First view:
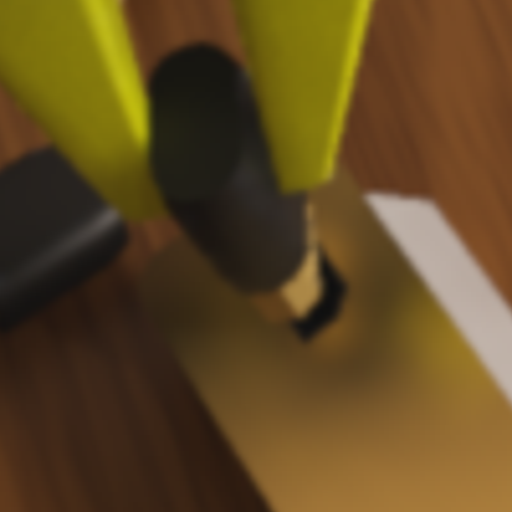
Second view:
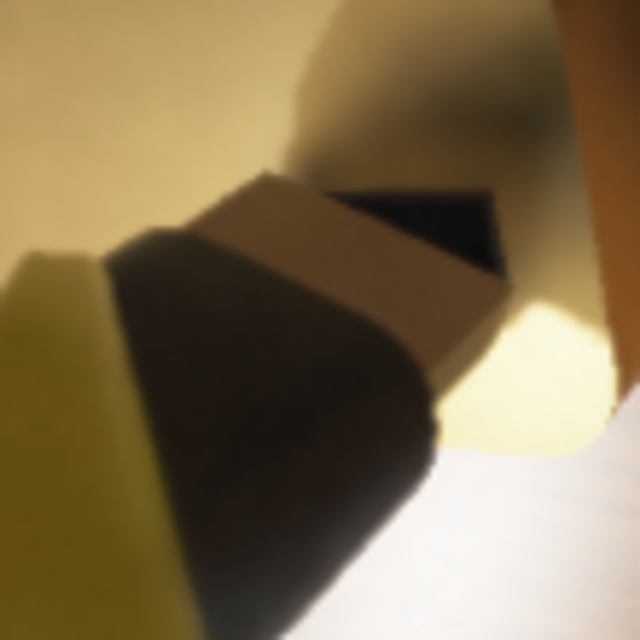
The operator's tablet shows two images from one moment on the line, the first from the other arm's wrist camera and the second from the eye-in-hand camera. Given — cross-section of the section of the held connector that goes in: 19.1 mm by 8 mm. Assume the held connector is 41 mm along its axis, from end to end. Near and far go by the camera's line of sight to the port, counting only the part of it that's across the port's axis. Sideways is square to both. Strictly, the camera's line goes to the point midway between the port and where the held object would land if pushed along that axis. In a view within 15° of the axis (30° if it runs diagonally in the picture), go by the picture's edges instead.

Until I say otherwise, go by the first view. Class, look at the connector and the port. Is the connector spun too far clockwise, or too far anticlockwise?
clockwise
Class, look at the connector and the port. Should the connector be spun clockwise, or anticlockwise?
anticlockwise
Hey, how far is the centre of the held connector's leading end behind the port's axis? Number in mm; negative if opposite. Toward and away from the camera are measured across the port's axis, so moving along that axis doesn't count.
2
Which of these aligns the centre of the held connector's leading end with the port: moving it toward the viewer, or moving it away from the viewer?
Toward
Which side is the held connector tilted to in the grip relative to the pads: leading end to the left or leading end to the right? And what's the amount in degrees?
6 degrees right
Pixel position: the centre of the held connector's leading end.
(290, 258)
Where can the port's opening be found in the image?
(296, 271)
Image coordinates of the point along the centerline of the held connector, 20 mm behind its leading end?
(246, 196)
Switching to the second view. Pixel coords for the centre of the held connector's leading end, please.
(376, 273)
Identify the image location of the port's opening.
(364, 261)
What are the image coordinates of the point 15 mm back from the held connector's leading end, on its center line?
(260, 372)
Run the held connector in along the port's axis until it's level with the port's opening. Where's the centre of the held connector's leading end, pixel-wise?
(385, 266)
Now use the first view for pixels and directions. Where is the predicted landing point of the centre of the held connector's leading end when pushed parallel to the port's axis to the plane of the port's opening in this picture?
(293, 261)
